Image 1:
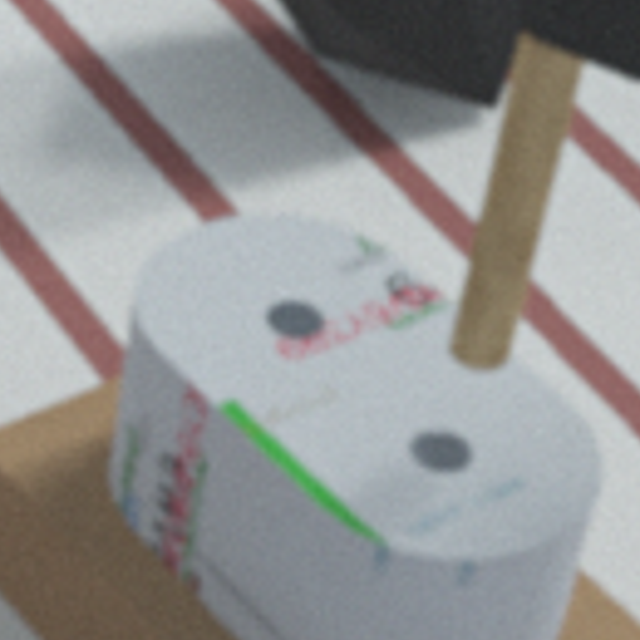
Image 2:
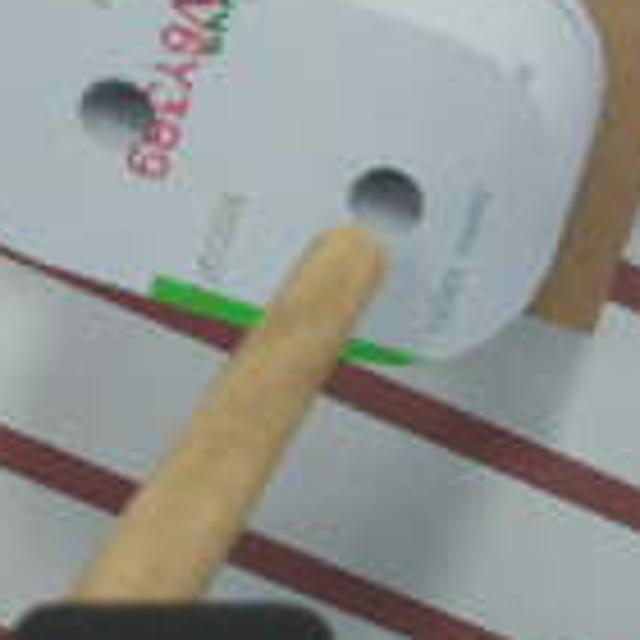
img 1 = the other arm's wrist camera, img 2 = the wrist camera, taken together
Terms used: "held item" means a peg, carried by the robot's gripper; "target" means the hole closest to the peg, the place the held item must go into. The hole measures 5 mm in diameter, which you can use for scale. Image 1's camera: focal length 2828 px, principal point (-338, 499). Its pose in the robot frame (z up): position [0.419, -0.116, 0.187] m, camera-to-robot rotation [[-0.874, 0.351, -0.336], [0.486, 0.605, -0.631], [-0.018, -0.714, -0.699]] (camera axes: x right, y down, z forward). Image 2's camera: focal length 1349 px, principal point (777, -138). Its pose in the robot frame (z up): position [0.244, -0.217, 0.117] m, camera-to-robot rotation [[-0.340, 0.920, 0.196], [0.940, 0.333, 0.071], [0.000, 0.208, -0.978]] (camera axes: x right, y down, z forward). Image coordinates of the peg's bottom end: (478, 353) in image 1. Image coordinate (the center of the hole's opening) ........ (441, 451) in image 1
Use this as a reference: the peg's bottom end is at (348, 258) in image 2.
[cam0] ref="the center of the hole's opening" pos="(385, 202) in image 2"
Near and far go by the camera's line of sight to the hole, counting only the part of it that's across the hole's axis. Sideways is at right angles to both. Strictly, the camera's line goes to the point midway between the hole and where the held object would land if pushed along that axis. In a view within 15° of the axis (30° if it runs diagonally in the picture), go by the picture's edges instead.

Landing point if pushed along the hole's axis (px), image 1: (455, 446)
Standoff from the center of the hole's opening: 9.6 mm
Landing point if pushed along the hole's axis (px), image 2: (394, 185)

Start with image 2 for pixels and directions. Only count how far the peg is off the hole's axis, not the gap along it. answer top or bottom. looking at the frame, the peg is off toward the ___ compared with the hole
top

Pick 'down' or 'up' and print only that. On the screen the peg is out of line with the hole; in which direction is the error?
up
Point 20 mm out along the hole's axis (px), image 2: (274, 380)
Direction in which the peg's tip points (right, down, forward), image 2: [0.00, -0.21, 0.98]
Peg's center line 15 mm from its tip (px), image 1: (517, 197)
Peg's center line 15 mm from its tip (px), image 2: (250, 414)
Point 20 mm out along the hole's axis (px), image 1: (489, 251)
